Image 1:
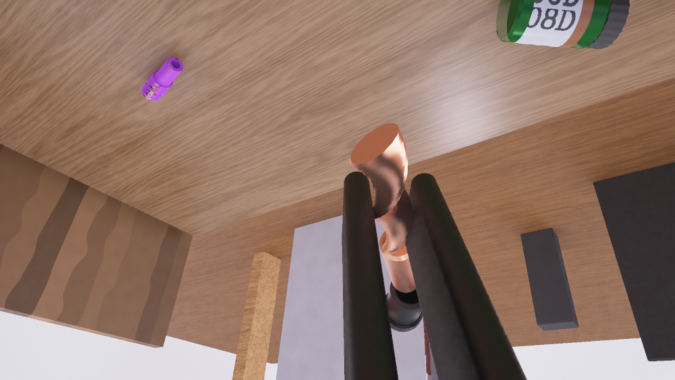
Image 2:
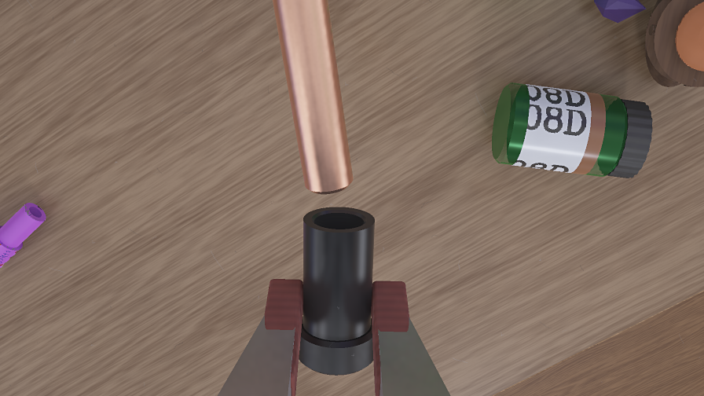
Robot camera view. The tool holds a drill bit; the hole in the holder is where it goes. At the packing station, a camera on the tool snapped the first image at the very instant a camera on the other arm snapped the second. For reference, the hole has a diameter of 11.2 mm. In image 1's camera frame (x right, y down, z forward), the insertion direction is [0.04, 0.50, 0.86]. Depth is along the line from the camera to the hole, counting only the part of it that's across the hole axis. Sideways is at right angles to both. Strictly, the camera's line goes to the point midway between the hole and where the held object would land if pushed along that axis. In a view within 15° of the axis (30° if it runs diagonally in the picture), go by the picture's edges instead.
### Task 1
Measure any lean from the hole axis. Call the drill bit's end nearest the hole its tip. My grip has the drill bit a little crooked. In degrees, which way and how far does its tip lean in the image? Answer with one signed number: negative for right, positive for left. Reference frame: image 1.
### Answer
-7°

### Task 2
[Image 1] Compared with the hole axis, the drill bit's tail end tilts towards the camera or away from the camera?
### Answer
Towards

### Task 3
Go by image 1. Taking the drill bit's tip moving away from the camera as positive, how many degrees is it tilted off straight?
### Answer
8°

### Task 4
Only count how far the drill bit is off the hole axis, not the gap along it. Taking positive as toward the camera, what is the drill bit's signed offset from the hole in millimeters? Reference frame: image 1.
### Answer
-1.0 mm

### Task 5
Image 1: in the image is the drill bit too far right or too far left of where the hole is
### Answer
too far left
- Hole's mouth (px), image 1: [409, 289]
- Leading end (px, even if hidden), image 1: [405, 279]
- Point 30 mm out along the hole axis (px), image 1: [419, 263]
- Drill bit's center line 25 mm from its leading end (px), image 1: [401, 261]
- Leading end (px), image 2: [329, 186]
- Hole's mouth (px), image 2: [339, 219]
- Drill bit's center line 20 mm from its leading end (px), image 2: [316, 99]
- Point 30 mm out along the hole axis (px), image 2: [341, 85]
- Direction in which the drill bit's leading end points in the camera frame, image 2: [0.13, 0.91, 0.40]
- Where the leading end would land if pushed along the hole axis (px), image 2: [329, 215]
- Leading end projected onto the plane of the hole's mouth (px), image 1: [403, 284]
